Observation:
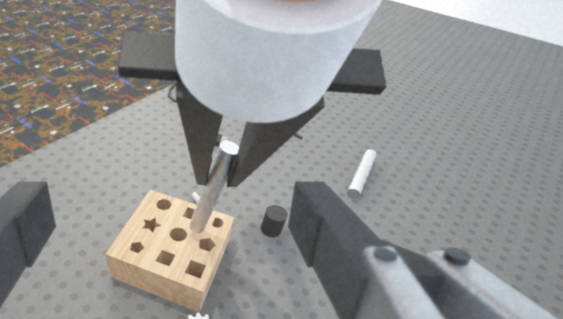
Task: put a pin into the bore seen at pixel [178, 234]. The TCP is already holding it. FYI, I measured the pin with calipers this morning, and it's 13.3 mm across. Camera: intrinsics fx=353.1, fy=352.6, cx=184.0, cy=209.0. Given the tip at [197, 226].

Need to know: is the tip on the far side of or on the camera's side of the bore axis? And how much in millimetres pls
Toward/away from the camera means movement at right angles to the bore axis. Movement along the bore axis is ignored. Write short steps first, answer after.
Tip at [197, 226], bore at [178, 234]
Gap along the axis ≈ 8.7 mm
Pushed straight in, it lands at [196, 233]
Its miss has a component of 2.7 px away from the camera
Scale that way ≈ 0.94 px/mm
Offset = 2.7 / 0.94 = 2.9 mm
So: far side, 2.9 mm
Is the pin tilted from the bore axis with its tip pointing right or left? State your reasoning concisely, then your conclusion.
Tip at [197, 226]
50 mm back along its center line: [215, 182]
If it were straight, that would be at [202, 181]
The difference has a component of 12.6 px right
At about 1.41 px/mm, that's 12.6 / 1.41 = 8.9 mm
Its top leans asin(8.9 / 50) = 10° that way, so its tip points left
So: left
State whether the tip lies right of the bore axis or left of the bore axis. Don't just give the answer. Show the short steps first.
Tip at [197, 226], bore at [178, 234]
Gap along the axis ≈ 8.7 mm
Pushed straight in, it lands at [196, 233]
Its miss has a component of 17.6 px right
Scale that way ≈ 1.21 px/mm
Offset = 17.6 / 1.21 = 14.5 mm
So: right
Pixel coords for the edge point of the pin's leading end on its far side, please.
[197, 220]
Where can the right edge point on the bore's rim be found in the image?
[187, 235]
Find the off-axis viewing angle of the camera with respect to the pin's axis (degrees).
42°
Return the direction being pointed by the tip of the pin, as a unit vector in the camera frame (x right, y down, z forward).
[-0.23, 0.66, 0.72]
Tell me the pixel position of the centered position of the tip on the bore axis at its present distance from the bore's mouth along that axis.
[178, 227]
